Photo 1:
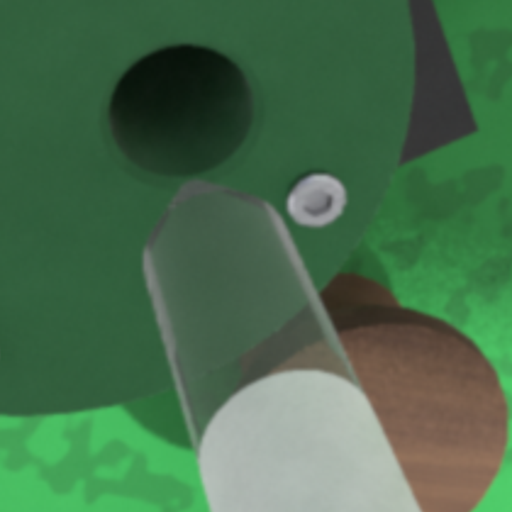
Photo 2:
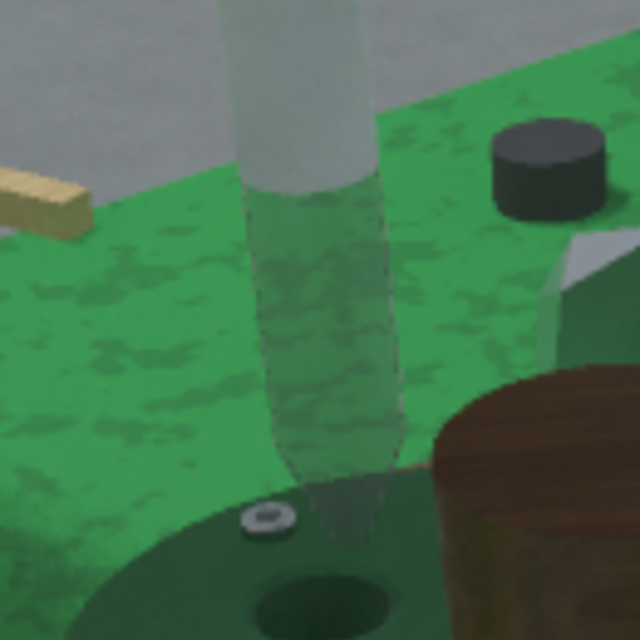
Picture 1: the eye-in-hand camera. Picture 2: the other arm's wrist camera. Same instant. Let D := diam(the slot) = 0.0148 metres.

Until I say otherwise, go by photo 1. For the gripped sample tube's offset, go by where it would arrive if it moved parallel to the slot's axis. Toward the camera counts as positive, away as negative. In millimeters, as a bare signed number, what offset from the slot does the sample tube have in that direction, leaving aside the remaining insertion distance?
-7.2

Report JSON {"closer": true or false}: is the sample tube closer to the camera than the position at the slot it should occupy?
{"closer": false}

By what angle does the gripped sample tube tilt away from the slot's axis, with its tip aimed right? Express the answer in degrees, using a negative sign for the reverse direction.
-1

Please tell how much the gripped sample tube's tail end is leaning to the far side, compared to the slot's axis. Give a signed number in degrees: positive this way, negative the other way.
+1
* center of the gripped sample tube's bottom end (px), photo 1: (194, 194)
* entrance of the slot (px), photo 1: (183, 115)
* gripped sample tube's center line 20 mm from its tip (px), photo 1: (233, 297)
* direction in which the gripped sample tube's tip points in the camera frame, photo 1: [-0.31, -0.40, 0.86]
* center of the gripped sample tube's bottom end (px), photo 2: (352, 540)
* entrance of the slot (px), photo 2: (321, 602)
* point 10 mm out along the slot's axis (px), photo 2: (312, 519)
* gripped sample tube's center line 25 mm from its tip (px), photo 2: (327, 325)
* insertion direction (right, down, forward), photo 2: [0.06, 0.83, 0.56]
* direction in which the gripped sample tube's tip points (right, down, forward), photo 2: [0.08, 0.84, 0.54]
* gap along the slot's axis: 3.5 mm
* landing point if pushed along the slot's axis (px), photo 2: (354, 569)
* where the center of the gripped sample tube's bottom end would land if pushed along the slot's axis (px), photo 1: (189, 179)
